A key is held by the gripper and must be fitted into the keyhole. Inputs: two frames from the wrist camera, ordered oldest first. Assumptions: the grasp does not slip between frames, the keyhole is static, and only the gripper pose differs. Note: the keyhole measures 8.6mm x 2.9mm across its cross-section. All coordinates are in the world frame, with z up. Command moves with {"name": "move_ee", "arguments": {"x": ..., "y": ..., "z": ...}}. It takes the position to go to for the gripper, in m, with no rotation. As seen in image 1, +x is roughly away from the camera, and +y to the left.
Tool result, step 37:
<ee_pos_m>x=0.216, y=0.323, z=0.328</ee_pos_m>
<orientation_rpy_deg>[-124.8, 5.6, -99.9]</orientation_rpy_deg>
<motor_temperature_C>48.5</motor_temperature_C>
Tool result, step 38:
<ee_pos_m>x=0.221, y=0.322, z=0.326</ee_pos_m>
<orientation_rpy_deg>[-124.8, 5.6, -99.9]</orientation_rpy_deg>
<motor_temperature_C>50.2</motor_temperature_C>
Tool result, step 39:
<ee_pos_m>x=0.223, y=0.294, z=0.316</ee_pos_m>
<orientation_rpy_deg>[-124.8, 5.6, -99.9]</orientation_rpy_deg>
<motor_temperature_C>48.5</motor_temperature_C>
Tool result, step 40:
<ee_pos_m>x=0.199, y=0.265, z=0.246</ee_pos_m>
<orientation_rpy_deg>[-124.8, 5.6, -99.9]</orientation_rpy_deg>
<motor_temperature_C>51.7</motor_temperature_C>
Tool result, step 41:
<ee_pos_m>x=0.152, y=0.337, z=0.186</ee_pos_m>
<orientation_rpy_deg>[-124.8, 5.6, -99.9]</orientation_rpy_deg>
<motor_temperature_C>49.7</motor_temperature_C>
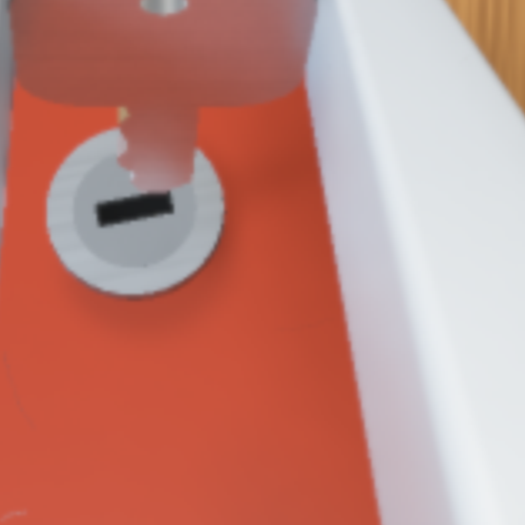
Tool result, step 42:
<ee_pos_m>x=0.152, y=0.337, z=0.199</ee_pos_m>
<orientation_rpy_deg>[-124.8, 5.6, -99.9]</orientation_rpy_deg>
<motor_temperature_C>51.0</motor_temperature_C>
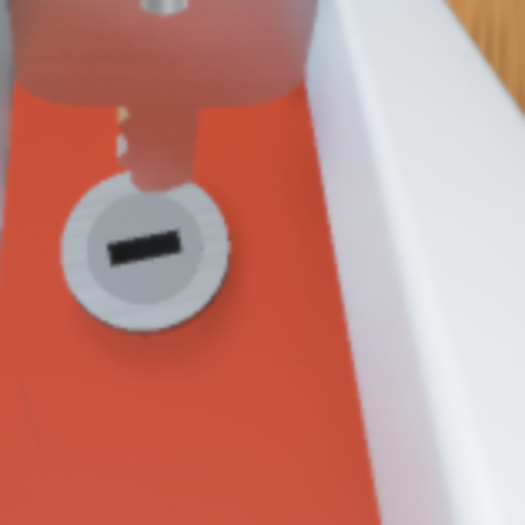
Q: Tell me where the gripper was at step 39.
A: x=0.223, y=0.294, z=0.316
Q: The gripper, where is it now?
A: x=0.152, y=0.337, z=0.199
